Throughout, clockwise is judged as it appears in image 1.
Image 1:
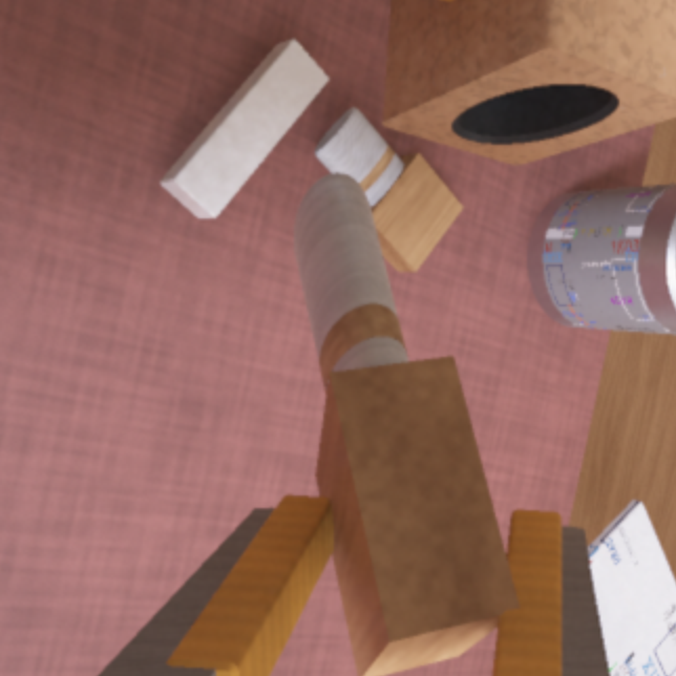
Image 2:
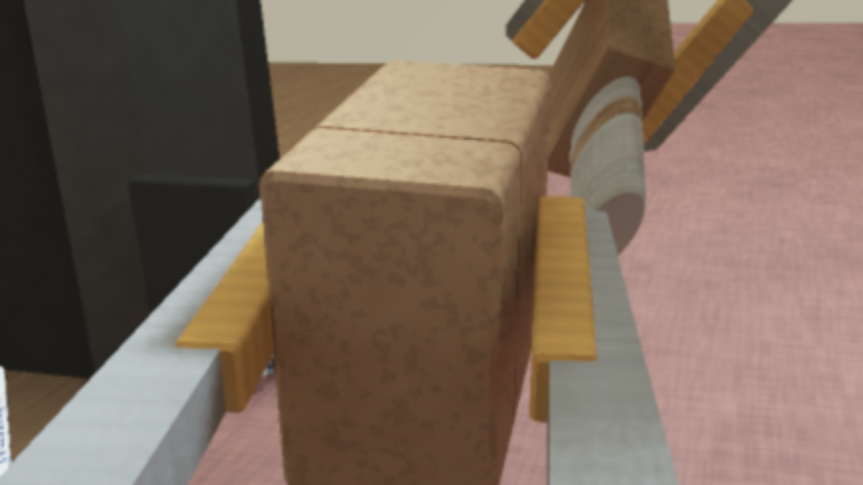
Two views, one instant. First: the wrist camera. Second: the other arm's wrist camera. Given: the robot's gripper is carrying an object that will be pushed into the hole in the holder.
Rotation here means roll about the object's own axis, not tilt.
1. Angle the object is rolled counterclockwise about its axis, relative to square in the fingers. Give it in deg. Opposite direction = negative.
-14
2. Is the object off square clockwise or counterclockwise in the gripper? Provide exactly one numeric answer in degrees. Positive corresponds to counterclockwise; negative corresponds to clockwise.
-14
